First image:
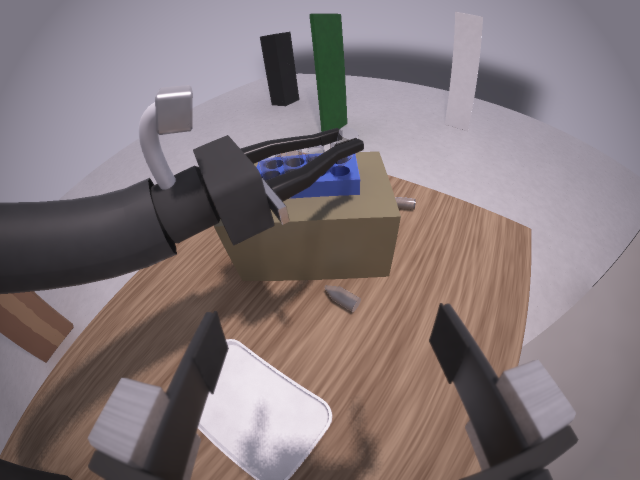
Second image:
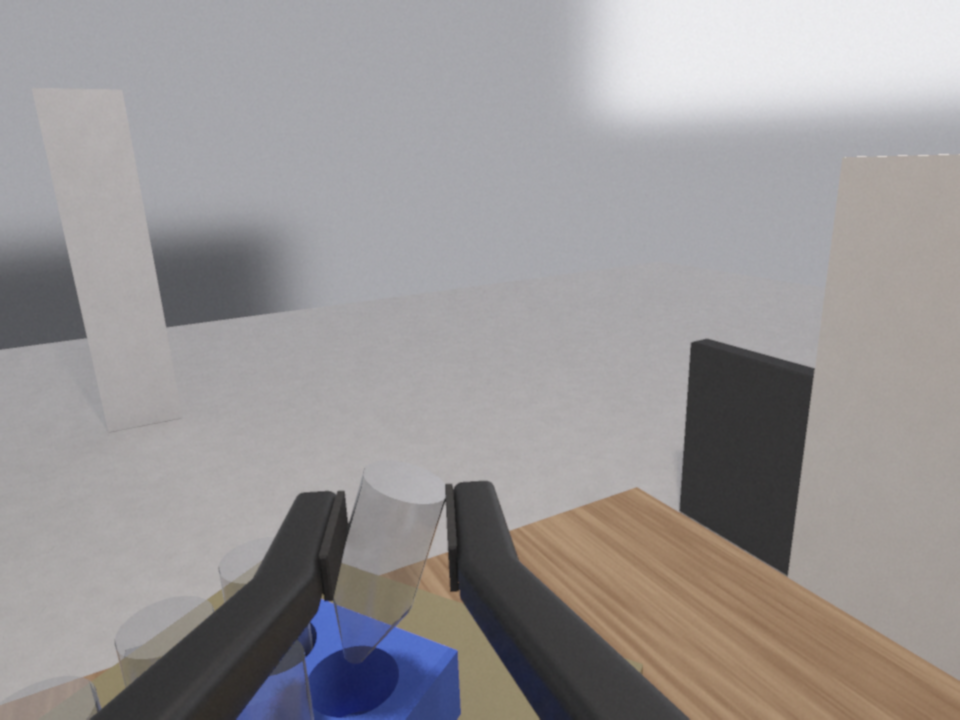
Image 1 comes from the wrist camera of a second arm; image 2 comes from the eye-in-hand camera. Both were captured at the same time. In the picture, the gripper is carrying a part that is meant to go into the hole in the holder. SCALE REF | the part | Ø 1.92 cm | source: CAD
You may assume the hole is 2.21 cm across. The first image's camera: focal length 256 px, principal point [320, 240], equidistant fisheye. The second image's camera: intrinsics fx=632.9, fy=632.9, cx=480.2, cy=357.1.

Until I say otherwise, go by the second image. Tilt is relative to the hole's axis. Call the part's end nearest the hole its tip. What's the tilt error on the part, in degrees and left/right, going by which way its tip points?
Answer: 19° left

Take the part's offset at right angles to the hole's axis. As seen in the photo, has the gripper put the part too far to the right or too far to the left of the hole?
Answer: It has put it too far to the right.

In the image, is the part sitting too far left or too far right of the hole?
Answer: Right
